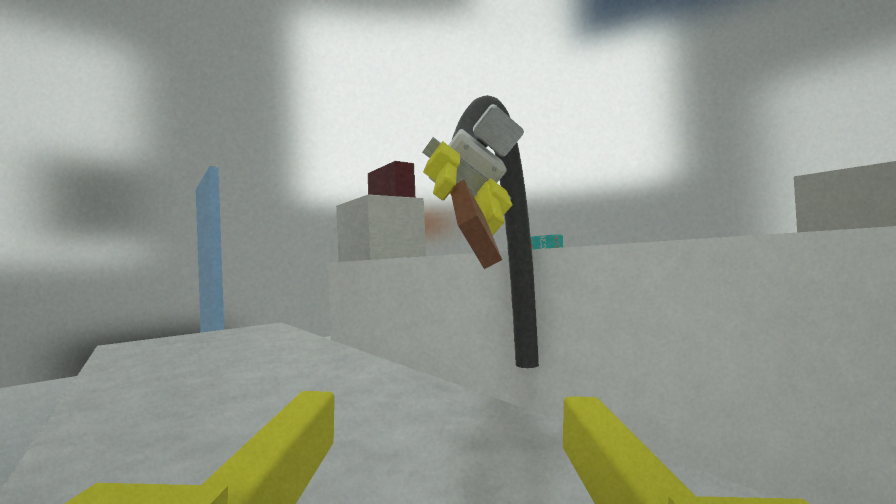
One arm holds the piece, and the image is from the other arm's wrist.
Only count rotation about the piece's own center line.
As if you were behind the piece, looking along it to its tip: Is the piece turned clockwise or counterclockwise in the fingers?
Counterclockwise

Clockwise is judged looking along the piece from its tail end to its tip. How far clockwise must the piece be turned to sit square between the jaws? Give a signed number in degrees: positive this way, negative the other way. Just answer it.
23

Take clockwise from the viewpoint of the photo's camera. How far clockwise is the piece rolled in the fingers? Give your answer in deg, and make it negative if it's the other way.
23

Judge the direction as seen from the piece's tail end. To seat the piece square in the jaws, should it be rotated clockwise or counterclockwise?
Clockwise

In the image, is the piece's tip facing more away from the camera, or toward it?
Toward
